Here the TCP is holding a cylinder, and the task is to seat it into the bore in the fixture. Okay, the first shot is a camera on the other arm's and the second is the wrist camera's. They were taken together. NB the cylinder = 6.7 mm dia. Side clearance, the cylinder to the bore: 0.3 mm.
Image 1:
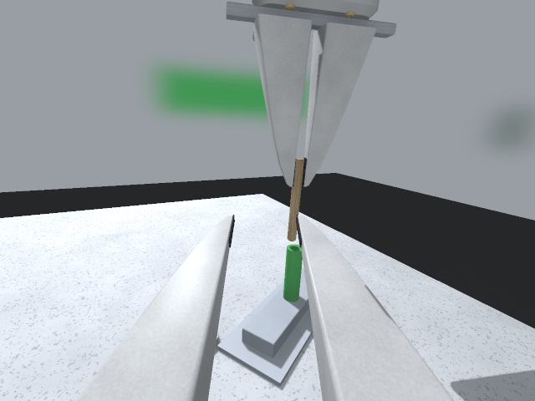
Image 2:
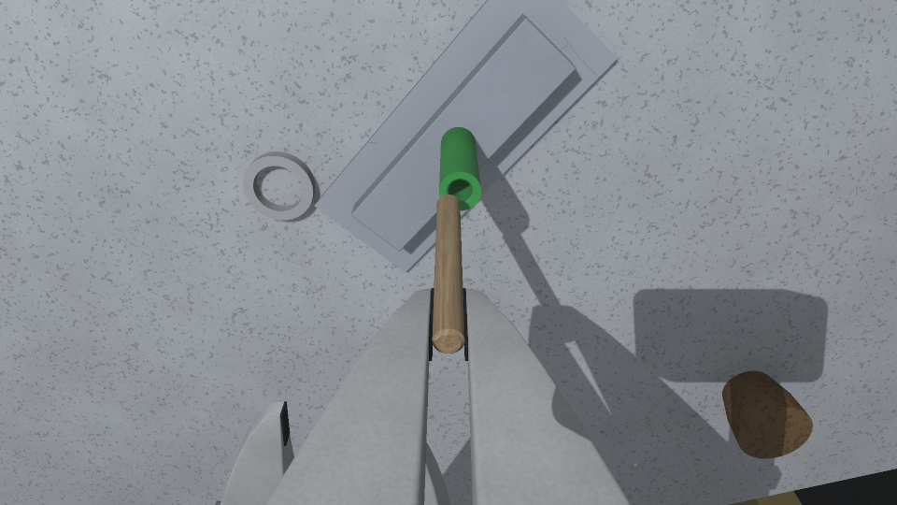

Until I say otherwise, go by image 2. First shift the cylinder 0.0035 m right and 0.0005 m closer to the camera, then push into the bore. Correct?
Not yet. Swing the cylinder's back end 3° closer to the camera, pivoting on its tip. Then make that move, and guide it straight in.
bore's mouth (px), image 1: (295, 247)
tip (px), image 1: (291, 239)
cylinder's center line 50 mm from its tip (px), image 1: (297, 174)
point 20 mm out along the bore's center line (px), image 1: (297, 223)
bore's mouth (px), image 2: (460, 191)
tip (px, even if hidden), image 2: (448, 203)
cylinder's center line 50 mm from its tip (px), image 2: (448, 310)
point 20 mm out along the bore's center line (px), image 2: (461, 221)
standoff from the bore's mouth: 0.0071 m
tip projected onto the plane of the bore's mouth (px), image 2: (448, 193)
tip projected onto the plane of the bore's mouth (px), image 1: (290, 248)
